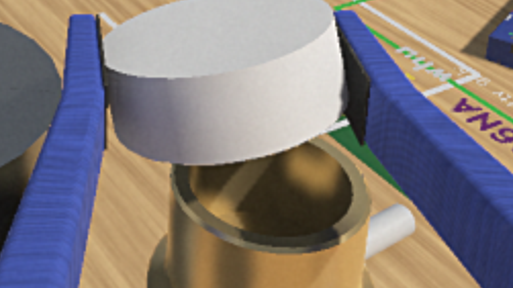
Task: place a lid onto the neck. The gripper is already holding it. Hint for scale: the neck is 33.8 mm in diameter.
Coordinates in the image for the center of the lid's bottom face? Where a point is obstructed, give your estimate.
(229, 108)

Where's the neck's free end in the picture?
(269, 179)

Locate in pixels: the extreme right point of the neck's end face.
(367, 193)

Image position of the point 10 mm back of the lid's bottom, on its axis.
(218, 52)

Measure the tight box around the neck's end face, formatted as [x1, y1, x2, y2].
[174, 122, 367, 247]

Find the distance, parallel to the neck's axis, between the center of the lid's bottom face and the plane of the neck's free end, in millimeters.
13 mm

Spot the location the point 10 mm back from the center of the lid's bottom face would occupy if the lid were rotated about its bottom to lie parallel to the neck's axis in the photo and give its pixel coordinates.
(232, 57)

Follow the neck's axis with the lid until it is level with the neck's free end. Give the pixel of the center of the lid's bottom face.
(225, 172)

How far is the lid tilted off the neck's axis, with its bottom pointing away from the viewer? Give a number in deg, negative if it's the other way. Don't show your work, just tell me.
-10

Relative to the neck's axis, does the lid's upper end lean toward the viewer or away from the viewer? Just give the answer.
away

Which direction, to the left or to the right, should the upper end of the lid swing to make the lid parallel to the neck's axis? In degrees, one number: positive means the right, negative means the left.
14

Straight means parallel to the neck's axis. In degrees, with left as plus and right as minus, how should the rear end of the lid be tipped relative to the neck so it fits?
-14°
